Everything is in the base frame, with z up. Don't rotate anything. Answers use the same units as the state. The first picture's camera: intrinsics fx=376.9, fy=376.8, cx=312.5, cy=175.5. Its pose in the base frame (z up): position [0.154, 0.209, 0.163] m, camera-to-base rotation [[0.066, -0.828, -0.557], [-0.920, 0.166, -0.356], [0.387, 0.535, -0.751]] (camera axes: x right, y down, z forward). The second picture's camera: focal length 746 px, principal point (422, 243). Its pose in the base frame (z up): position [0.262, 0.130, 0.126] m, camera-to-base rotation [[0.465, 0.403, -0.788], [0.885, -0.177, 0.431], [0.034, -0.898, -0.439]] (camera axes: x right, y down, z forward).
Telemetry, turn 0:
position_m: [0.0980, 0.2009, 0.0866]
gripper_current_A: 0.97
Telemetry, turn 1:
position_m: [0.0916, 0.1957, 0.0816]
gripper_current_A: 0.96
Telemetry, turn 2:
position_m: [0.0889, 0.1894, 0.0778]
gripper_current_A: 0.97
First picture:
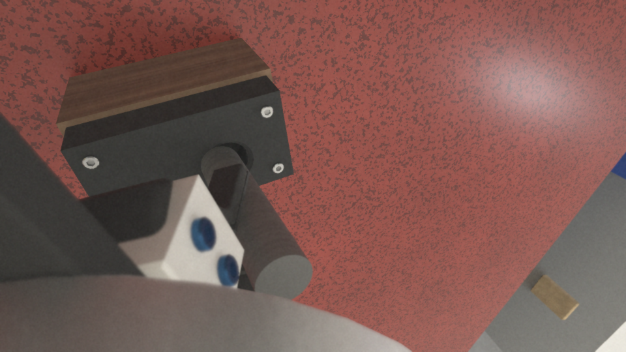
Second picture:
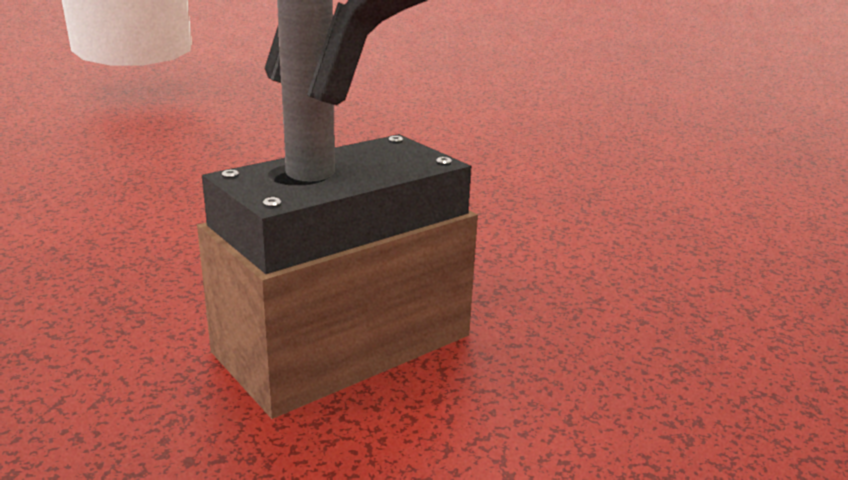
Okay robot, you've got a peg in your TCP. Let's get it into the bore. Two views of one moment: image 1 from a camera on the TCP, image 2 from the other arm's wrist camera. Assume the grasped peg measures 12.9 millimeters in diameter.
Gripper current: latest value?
0.97 A
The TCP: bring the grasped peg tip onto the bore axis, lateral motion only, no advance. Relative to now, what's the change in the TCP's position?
[-0.0002, -0.0031, 0.0000]
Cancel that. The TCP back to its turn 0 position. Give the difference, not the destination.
[0.0091, 0.0115, 0.0088]
